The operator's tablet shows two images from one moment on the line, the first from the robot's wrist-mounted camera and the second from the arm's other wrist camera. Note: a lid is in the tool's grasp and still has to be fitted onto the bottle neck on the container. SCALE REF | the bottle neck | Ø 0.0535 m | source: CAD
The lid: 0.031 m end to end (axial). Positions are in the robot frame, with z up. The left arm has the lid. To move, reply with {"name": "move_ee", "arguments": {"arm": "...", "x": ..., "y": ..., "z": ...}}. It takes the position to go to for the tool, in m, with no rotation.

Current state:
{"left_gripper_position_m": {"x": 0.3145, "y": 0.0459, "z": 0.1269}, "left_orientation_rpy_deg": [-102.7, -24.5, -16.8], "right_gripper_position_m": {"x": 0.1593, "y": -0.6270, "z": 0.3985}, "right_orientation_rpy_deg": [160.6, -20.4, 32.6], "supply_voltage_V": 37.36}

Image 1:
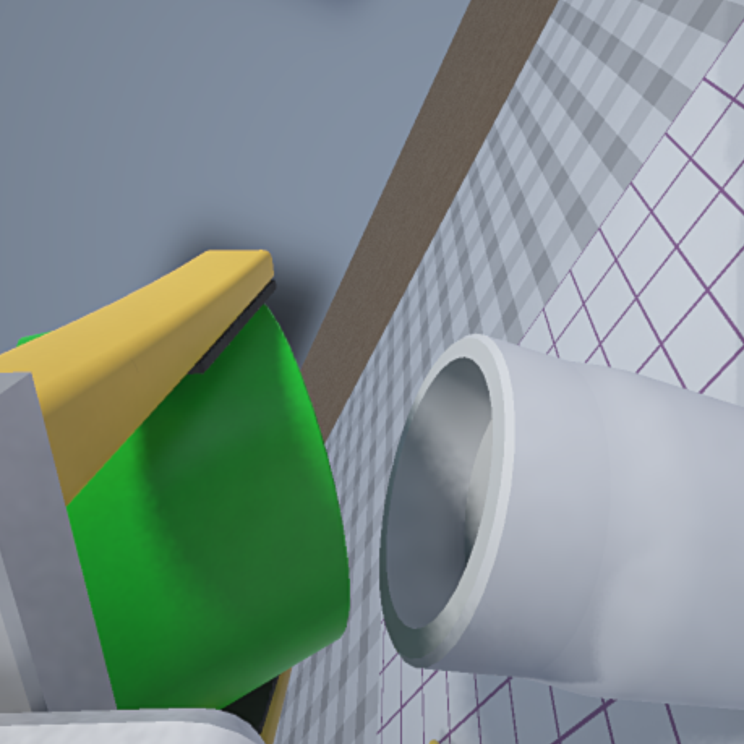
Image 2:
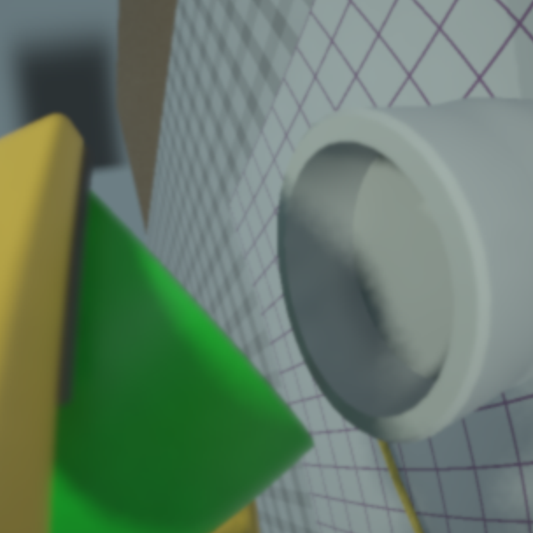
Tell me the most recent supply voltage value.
37.36 V
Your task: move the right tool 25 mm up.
{"name": "move_ee", "arguments": {"arm": "right", "x": 0.1593, "y": -0.6270, "z": 0.4235}}
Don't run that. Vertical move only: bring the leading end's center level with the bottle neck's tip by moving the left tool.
{"name": "move_ee", "arguments": {"arm": "left", "x": 0.3145, "y": 0.0459, "z": 0.1014}}
